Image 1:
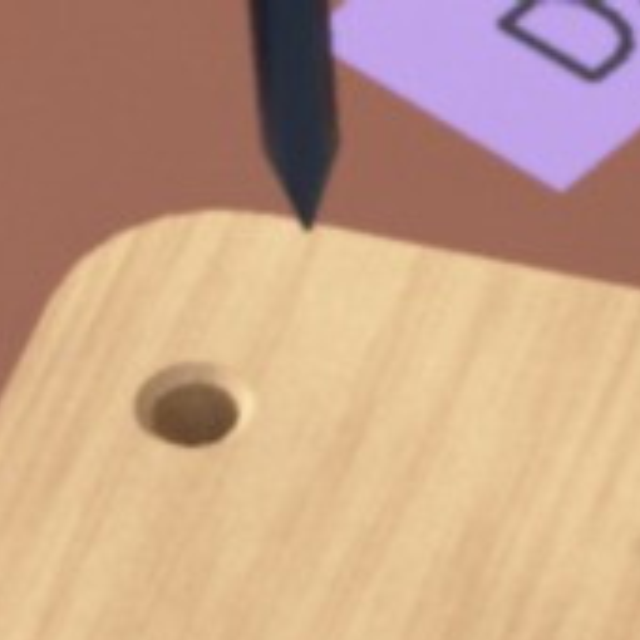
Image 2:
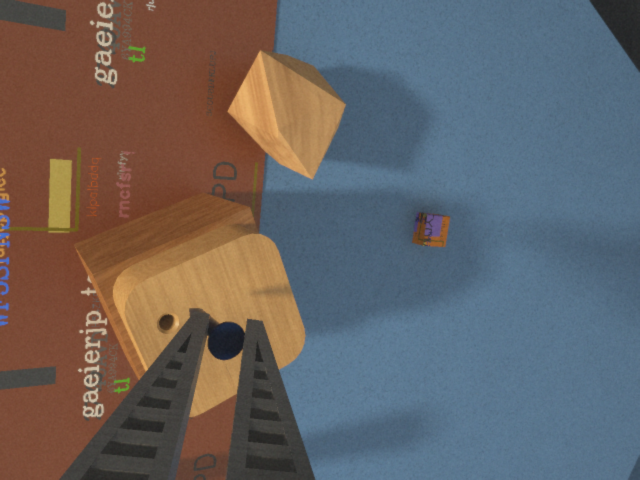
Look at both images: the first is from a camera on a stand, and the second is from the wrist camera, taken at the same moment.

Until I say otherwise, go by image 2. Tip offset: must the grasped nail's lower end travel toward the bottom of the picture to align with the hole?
Yes
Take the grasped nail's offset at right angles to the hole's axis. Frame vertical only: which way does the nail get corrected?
Toward the bottom
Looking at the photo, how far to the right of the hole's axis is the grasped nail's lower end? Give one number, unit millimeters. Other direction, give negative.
4.7
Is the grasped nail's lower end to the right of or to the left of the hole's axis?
Right
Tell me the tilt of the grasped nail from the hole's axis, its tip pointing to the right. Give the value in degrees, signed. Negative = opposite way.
-2
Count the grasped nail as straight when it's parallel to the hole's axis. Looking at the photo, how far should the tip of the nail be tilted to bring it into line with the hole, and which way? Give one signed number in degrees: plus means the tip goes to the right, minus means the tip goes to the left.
2°
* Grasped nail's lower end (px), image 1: (307, 228)
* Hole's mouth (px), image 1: (194, 404)
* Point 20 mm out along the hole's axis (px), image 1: (162, 179)
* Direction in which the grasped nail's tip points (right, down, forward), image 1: [-0.05, 0.56, 0.83]
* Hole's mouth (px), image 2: (168, 323)
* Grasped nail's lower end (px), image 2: (190, 309)
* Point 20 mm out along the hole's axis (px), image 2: (183, 341)
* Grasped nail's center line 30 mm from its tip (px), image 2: (223, 337)
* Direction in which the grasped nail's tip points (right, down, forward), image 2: [-0.51, -0.17, 0.84]
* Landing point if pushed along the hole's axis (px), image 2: (180, 299)
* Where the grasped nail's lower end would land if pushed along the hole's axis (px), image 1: (323, 361)
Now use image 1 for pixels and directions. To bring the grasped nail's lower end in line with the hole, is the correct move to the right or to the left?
Left
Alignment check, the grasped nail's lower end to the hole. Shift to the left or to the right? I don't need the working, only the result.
Left
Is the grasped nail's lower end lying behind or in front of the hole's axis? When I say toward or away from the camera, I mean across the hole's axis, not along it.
Behind
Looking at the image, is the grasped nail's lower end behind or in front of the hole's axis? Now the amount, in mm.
Behind, 2.6 mm
